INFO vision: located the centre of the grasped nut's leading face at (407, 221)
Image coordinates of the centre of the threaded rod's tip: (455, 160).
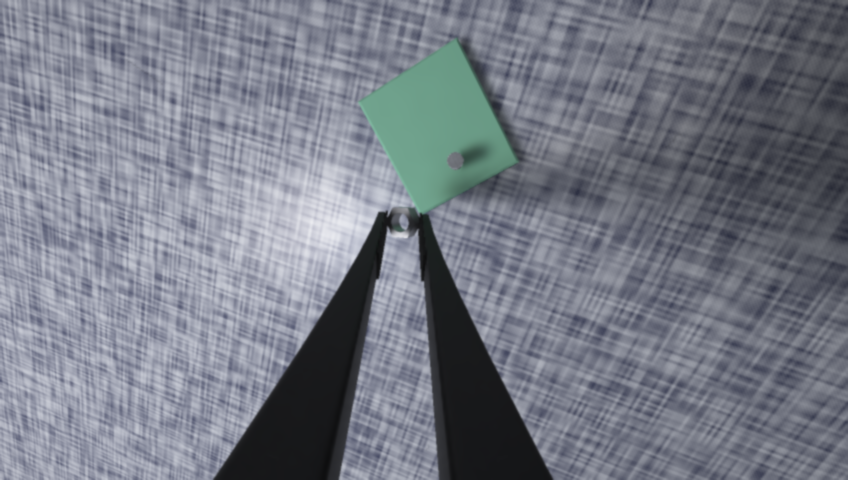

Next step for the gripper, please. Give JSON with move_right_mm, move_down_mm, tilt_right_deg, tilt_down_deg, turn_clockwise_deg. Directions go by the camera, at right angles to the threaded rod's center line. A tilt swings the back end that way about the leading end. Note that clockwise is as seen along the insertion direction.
{"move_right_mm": 15.6, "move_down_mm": -20.5, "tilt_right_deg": 20, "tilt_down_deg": 2, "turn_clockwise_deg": 0}
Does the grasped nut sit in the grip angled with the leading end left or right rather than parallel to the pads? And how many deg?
29° right
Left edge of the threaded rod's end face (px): (447, 160)
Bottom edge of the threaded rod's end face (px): (455, 168)
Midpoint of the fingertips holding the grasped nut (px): (403, 222)
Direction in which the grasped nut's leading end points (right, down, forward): [0.44, -0.14, 0.89]
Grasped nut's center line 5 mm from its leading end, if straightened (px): (405, 223)
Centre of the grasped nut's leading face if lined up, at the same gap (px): (454, 158)
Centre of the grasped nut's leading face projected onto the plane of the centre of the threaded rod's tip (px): (412, 216)
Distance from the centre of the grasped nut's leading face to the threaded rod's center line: 26 mm
